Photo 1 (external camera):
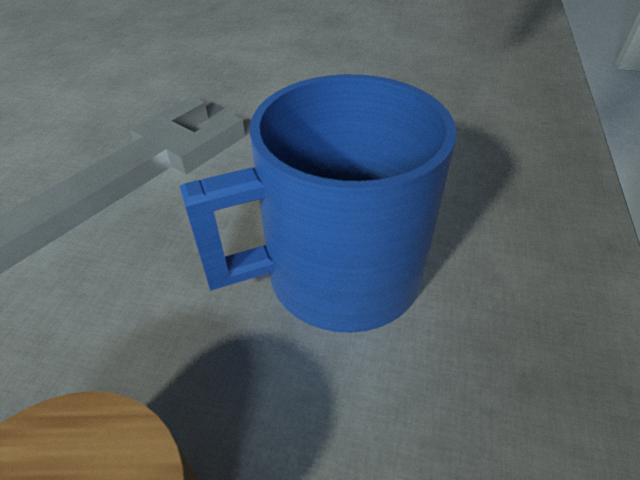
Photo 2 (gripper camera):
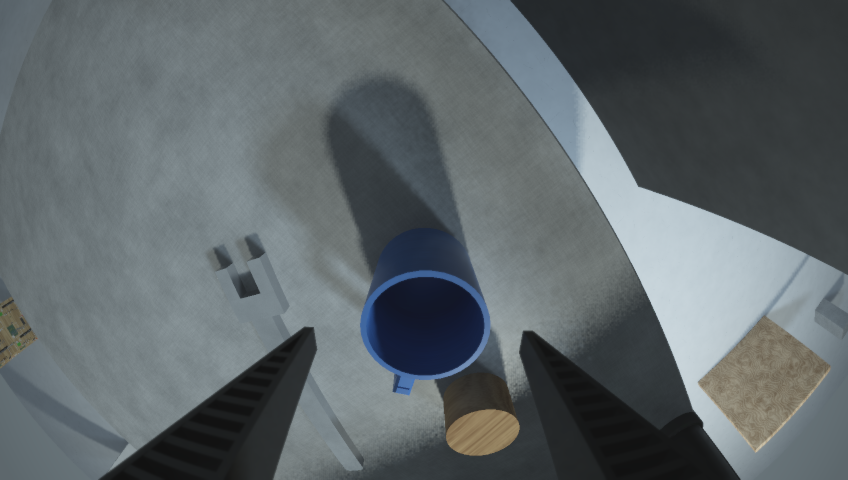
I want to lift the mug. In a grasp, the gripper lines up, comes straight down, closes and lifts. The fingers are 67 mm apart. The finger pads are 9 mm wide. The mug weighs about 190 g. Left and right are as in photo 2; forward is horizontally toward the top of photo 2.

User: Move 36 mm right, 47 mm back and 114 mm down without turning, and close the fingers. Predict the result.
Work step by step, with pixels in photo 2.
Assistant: Open fingertips: (423, 302) and (520, 302)
Their height above the table: 41 mm
Way in: clear.
The fingers overlap it by 40 mm from their tips.
Width at the pads: 5 mm
Once gripped, the pads press on it about 5° from head-on.
Weight: about 190 g
Center of mass: (422, 301), 36 mm horizontally from the middle of where it's gripped
The pads can hold that.
Answer: It's held firmly, and lifts cleanly.

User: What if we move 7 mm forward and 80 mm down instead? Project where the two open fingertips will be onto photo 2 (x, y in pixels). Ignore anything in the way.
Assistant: (356, 242) and (482, 244)

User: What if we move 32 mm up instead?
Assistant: (285, 405) and (549, 409)
